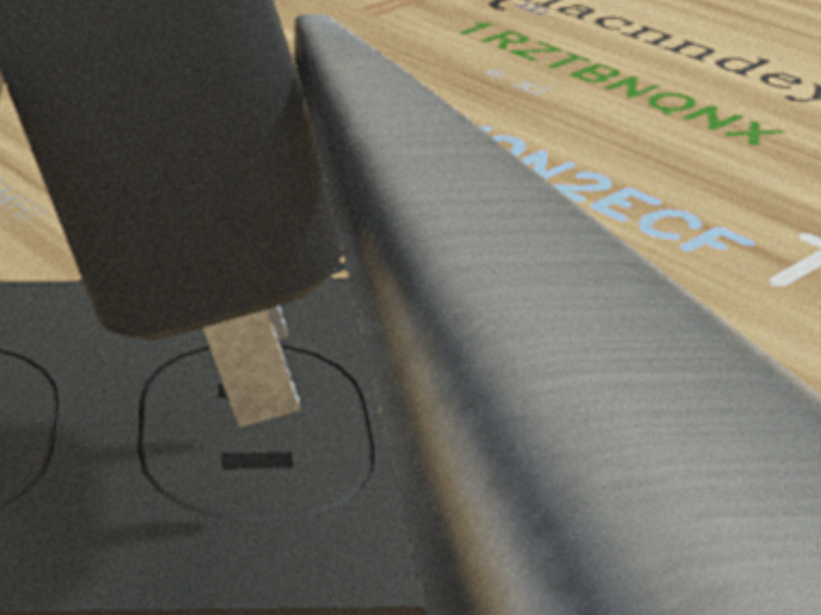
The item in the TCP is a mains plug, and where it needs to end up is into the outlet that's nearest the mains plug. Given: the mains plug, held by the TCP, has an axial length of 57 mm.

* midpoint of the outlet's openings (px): (253, 424)
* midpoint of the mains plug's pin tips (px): (265, 379)
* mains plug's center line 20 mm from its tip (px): (208, 217)
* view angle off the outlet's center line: 54.0 deg
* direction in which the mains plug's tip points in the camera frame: [0.30, 0.89, 0.35]
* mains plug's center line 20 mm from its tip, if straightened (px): (267, 207)
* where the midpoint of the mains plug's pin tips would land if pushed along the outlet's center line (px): (264, 470)
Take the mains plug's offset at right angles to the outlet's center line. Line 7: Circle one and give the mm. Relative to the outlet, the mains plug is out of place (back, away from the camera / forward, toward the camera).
Forward, toward the camera, 8.0 mm
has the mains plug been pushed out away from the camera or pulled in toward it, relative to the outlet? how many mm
pulled in toward the camera, 8.0 mm
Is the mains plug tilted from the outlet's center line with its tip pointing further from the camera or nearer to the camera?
further
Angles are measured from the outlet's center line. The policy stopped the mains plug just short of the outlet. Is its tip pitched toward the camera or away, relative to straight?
Its tip is pitched away from the camera.
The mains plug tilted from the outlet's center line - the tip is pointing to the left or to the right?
right
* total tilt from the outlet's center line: 17.0 deg
